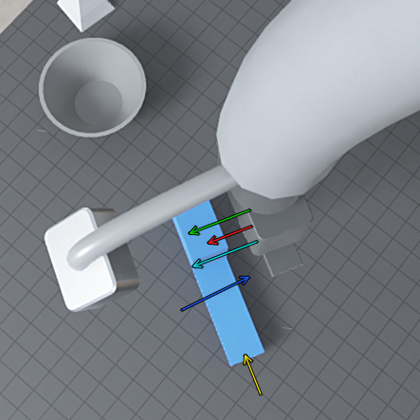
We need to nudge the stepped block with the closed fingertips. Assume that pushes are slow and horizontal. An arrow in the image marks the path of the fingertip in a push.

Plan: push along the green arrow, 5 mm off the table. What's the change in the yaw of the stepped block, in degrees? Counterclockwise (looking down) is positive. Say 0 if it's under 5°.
13
